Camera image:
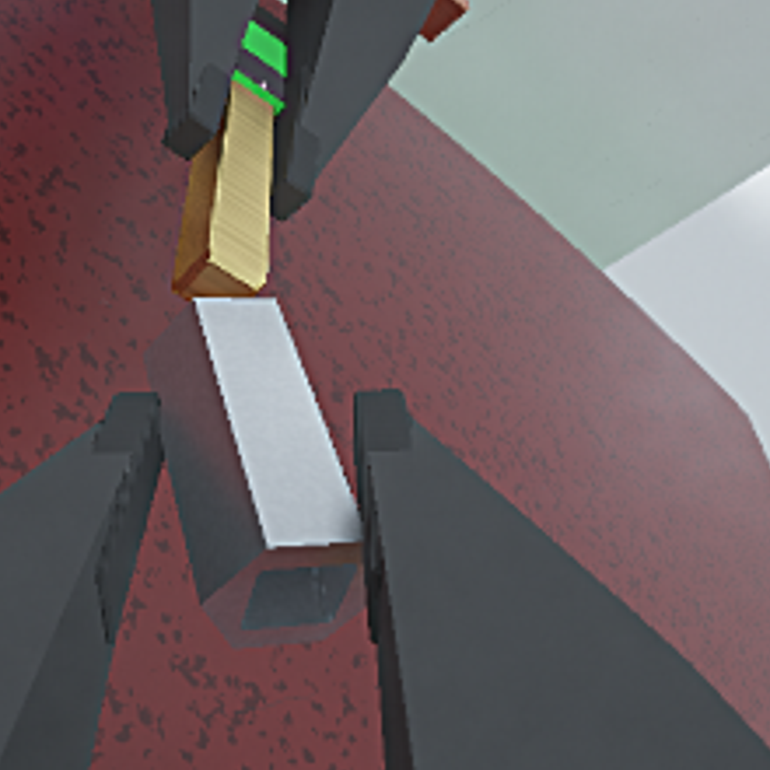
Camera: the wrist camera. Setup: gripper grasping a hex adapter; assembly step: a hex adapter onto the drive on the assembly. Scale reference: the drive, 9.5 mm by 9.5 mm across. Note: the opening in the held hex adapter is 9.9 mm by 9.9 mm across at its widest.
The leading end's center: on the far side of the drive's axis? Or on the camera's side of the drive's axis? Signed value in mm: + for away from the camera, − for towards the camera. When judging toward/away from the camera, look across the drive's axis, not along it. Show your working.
Leading end at (221, 352), drive at (217, 291)
Gap along the axis ≈ 14.3 mm
Pushed straight on, it lands at (228, 278)
Its miss has a component of 13.8 px towards the camera
Scale that way ≈ 6.01 px/mm
Offset = 13.8 / 6.01 = 2.3 mm
So: -2.3

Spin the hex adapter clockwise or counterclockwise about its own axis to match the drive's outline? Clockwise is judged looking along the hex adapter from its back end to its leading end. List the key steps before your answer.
Across its leading end, its midline runs from (147, 352) to (292, 352)
Matched to the drive, that would run from (158, 326) to (278, 376)
So it's rolled about 25° counterclockwise
So: Clockwise
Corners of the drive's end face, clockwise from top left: (210, 257), (259, 287), (223, 323), (176, 295)
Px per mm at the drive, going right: 7.6
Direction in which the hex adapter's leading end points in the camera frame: [-0.25, -0.72, 0.65]
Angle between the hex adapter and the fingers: 26 degrees
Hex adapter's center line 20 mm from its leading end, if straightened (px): (210, 481)
